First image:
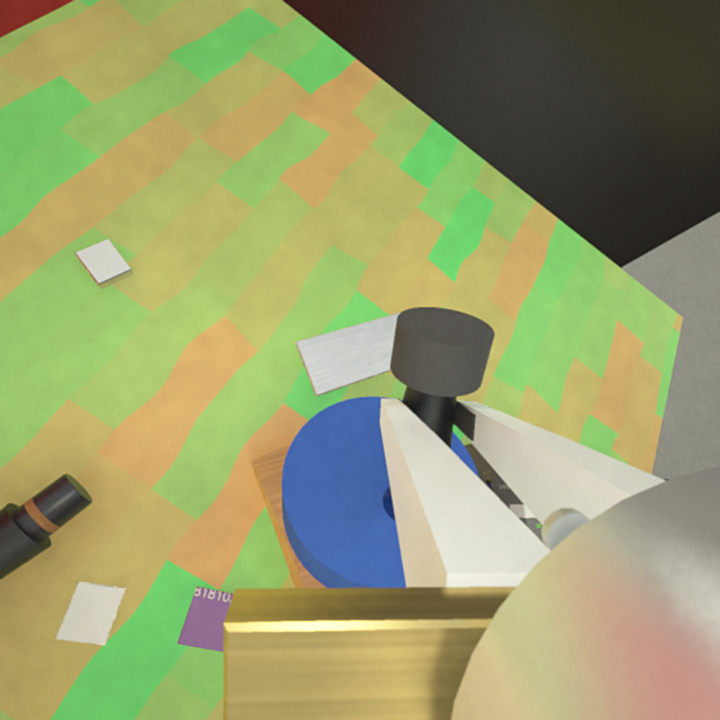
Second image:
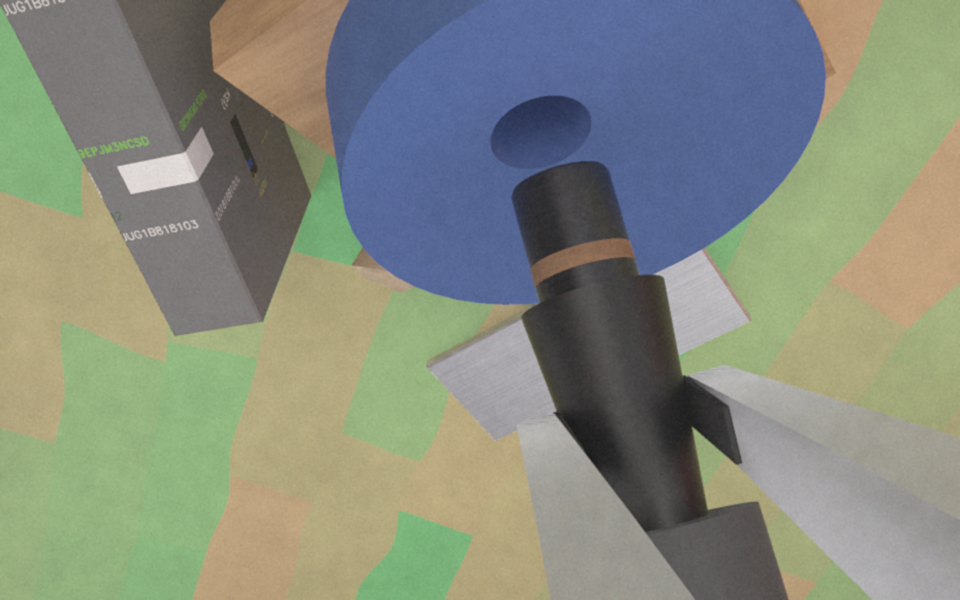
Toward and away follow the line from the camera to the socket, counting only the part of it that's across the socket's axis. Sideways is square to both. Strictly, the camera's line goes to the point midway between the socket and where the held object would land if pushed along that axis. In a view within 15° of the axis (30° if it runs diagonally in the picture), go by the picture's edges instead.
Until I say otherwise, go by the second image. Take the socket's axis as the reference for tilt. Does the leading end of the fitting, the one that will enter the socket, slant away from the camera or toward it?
toward
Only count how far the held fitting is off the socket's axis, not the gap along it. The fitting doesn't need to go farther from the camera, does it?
Yes, it does.
